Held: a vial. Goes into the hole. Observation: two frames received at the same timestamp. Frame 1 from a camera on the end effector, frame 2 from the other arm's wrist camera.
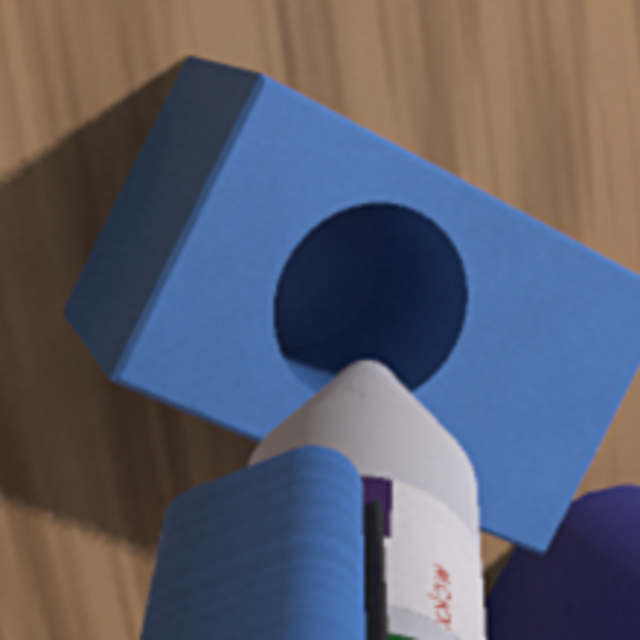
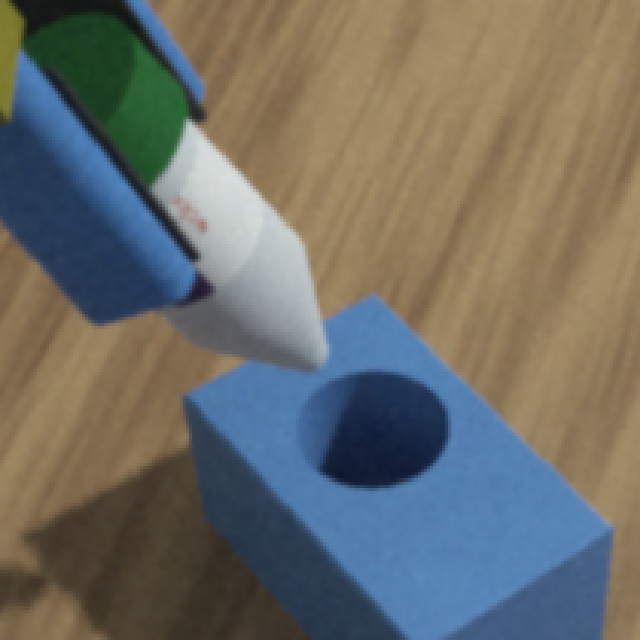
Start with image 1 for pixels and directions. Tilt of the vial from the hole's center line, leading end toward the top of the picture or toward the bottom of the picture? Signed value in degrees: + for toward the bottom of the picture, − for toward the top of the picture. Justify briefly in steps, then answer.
Leading end at (366, 382)
10 mm back along its center line: (363, 432)
If it were straight, that would be at (400, 407)
The difference has a component of 23.9 px toward the bottom of the picture
At about 8.7 px/mm, that's 23.9 / 8.7 = 2.7 mm
Its rear end leans asin(2.7 / 10) = 16° that way, so its leading end points toward the top of the picture
So: -16

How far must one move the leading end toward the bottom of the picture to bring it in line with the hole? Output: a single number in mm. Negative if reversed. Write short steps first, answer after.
Leading end at (366, 382), hole at (373, 305)
Gap along the axis ≈ 18.8 mm
Pushed straight in, it lands at (312, 341)
Its miss has a component of 30.3 px toward the bottom of the picture
Scale that way ≈ 7.59 px/mm
Offset = 30.3 / 7.59 = 4.0 mm
So: -4.0

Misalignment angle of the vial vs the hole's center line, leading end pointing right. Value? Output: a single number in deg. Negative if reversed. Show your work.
Leading end at (366, 382)
10 mm back along its center line: (363, 432)
If it were straight, that would be at (400, 407)
The difference has a component of 32.3 px left
At about 8.59 px/mm, that's 32.3 / 8.59 = 3.8 mm
Its rear end leans asin(3.8 / 10) = 22° that way, so its leading end points right
So: 22

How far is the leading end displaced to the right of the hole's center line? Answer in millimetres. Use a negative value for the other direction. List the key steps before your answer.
Leading end at (366, 382), hole at (373, 305)
Gap along the axis ≈ 18.8 mm
Pushed straight in, it lands at (312, 341)
Its miss has a component of 60.9 px left
Scale that way ≈ 7.39 px/mm
Offset = 60.9 / 7.39 = 8.2 mm
So: -8.2
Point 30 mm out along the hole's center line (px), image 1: (474, 367)
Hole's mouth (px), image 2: (373, 428)
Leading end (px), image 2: (312, 357)
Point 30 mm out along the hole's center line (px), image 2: (364, 310)
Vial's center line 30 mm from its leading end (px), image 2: (209, 255)
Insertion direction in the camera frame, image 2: [-0.07, 0.60, 0.80]
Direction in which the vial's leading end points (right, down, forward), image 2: [0.39, 0.45, 0.80]
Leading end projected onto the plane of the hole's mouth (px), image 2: (320, 429)
